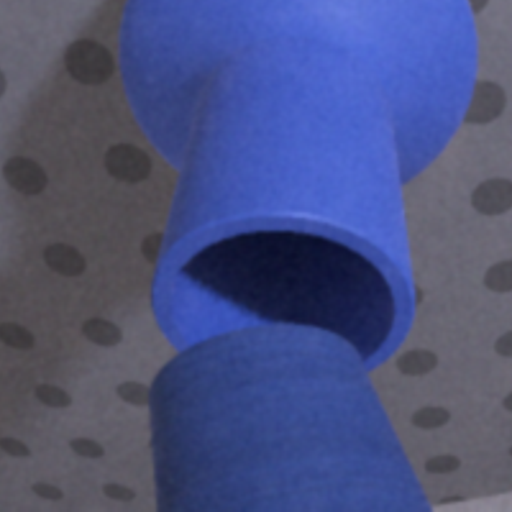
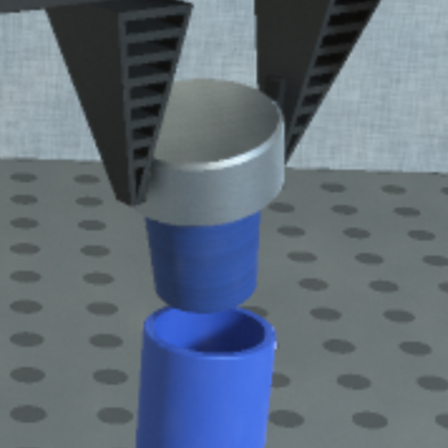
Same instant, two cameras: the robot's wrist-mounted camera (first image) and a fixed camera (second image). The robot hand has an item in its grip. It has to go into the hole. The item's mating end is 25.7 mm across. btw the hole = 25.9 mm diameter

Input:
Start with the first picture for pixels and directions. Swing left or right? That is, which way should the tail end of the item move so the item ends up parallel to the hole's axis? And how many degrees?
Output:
Left, 15°
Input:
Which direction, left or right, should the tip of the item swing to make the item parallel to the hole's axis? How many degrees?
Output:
Right, 15°
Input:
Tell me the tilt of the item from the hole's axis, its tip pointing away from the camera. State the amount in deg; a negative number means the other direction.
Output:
-4
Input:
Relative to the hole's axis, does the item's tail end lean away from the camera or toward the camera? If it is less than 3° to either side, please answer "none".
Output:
Away
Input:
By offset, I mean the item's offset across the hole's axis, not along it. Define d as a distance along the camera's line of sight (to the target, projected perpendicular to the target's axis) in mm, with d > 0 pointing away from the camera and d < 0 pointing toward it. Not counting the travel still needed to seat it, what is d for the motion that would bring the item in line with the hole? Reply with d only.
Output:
-2
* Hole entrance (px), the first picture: [282, 313]
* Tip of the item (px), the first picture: [257, 391]
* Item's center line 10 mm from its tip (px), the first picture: [277, 467]
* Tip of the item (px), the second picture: [205, 282]
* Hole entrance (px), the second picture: [209, 328]
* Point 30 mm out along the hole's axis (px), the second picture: [220, 204]
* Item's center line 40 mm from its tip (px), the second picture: [198, 128]
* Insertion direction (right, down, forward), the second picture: [-0.06, 0.88, 0.46]
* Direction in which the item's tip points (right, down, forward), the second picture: [0.06, 0.75, 0.66]
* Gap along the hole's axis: 10 mm
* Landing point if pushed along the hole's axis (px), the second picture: [202, 323]
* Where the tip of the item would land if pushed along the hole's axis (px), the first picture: [262, 324]
